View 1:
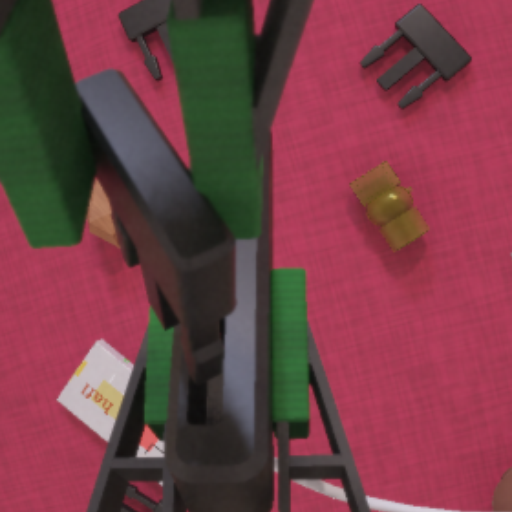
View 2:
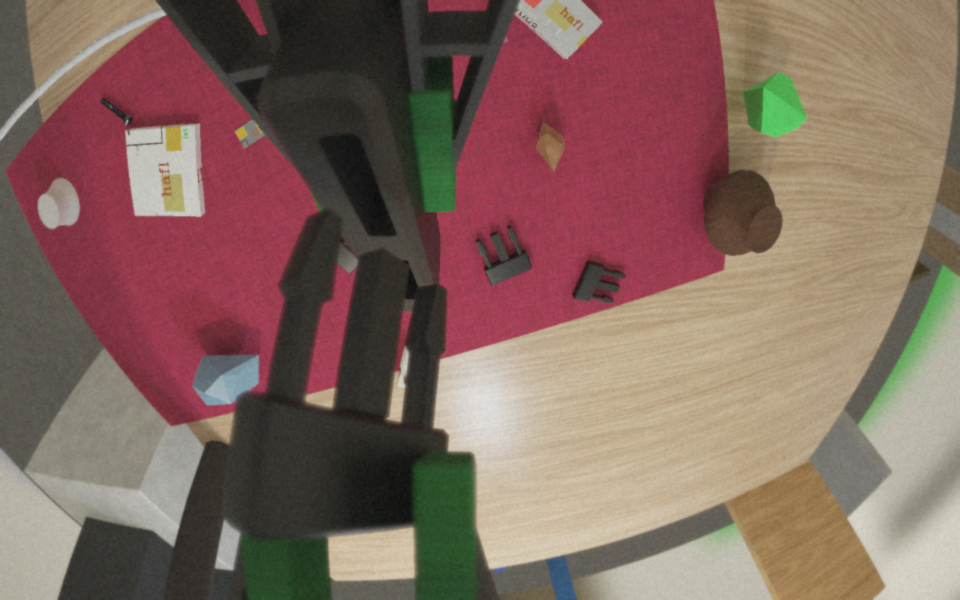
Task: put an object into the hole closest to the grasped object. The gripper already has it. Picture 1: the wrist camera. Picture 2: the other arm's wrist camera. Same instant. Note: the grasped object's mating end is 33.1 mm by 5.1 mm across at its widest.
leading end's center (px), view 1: (169, 311)
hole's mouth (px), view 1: (208, 342)
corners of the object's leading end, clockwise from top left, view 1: (121, 256), (146, 244), (223, 372), (196, 386)
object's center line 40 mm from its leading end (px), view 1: (144, 159)
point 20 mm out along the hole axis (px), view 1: (194, 279)
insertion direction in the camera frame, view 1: [0.01, 0.48, 0.88]
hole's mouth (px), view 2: (364, 195)
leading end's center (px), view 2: (385, 258)
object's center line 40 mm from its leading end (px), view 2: (350, 518)
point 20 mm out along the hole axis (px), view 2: (352, 304)
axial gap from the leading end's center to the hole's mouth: 13 mm
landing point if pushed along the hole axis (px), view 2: (391, 190)
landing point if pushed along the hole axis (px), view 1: (180, 348)
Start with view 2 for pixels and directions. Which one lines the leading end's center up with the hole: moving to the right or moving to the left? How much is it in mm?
left, 5 mm
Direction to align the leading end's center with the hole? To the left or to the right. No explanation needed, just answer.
left
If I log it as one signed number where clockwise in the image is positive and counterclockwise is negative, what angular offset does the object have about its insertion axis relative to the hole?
-30°
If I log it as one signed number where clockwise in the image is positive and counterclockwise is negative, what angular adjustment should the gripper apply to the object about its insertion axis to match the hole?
30°
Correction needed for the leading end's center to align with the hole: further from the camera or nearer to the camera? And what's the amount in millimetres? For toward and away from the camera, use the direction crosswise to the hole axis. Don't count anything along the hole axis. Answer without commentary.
further, 3 mm
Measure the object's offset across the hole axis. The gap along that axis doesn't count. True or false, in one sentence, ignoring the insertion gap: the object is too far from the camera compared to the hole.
False, it is not too far from the camera.
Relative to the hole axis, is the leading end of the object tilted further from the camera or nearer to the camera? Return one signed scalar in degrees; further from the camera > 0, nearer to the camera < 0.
4
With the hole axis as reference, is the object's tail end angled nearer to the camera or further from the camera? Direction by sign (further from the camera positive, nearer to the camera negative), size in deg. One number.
-4
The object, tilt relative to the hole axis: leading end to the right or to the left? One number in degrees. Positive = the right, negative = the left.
6
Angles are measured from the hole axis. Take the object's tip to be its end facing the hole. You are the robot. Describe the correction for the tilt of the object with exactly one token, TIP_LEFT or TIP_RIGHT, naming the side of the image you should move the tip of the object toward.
TIP_LEFT
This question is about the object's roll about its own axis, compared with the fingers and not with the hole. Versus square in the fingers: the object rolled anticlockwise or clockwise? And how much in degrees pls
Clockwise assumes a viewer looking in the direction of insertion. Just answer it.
anticlockwise, 31°
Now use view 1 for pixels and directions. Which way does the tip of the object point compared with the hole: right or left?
Left
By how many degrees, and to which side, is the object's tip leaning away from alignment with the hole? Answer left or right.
3 degrees, left
